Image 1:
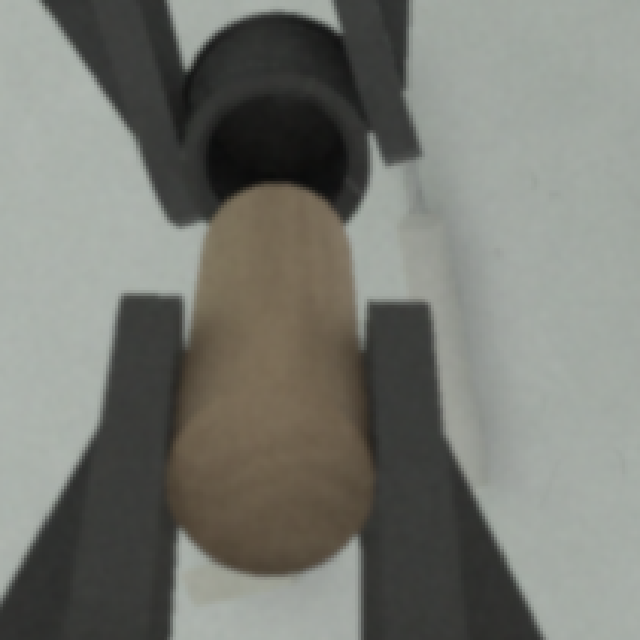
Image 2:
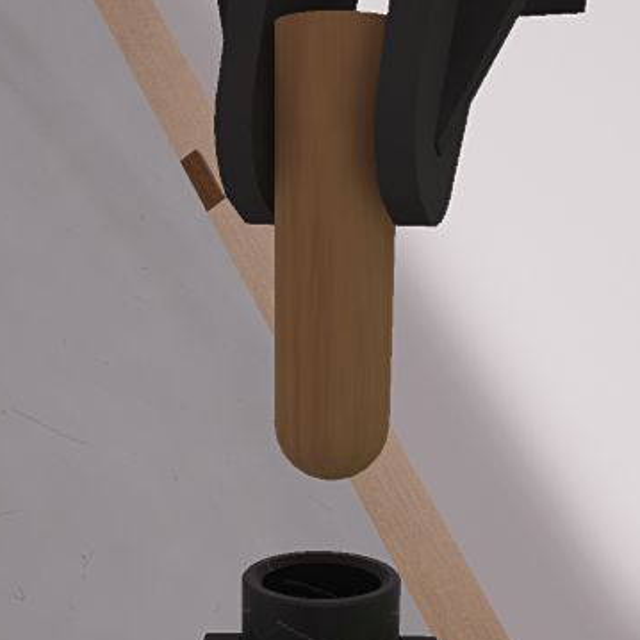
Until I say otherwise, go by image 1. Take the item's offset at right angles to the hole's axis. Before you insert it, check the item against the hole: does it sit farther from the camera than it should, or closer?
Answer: Farther
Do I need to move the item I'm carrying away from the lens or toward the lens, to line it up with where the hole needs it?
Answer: I need to move it toward the lens.
